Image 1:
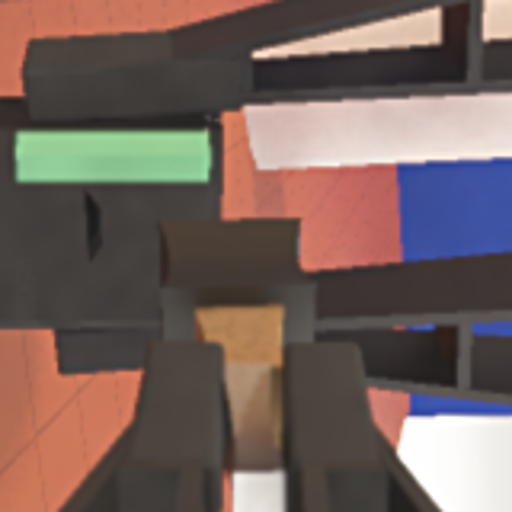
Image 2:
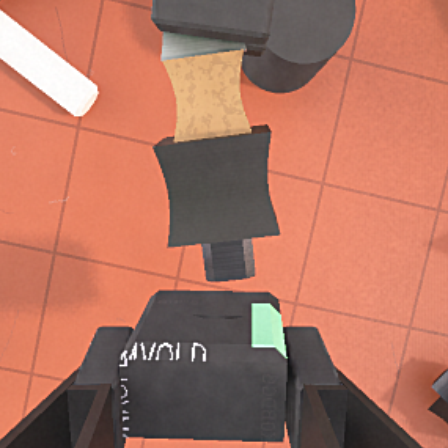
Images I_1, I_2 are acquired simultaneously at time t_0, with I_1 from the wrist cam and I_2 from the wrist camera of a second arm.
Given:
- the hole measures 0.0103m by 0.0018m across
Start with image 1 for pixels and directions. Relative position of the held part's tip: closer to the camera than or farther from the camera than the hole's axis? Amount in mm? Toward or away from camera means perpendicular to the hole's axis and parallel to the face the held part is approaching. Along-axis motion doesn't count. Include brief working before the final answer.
Image 1: tip at (225, 244), hole at (93, 227)
Image 2: tip at (230, 279), hole at (218, 316)
Let g be the gap along the axis, d the offset away from image 1's camera, and s the offset to the right in image 1
s ≈ 15.7 mm
In image 1 it looks -0.2 mm out along the axis: 0.39 g + 0.91 d - 0.11 s = -0.2
In image 2 it looks 5.6 mm out along the axis: 0.95 g + 0.02 d - 0.31 s = 5.6
Solving: g = 11.1 mm, d = -3.1 mm
So: closer, 3.1 mm

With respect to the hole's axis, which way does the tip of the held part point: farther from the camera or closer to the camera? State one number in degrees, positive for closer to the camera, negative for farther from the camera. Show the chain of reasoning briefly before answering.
Tip at (225, 244)
30 mm back along its center line: (244, 402)
If it were straight, that would be at (236, 369)
The difference has a component of 33.8 px farther from the camera
At about 9.05 px/mm, that's 33.8 / 9.05 = 3.7 mm
Its rear end leans asin(3.7 / 30) = 7° that way, so its tip points closer to the camera
So: +7

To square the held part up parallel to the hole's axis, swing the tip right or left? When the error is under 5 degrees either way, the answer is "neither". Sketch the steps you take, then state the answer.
Tip at (225, 244)
30 mm back along its center line: (244, 402)
If it were straight, that would be at (236, 369)
The difference has a component of 10.0 px right
At about 10.35 px/mm, that's 10.0 / 10.35 = 1.0 mm
Its rear end leans asin(1.0 / 30) = 2° that way, so its tip points left
So: neither
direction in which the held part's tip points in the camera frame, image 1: [-0.08, -0.58, 0.81]
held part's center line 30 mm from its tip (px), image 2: (205, 67)
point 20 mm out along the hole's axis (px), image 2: (219, 203)
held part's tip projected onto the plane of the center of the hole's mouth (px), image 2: (230, 348)
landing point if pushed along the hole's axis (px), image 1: (222, 208)
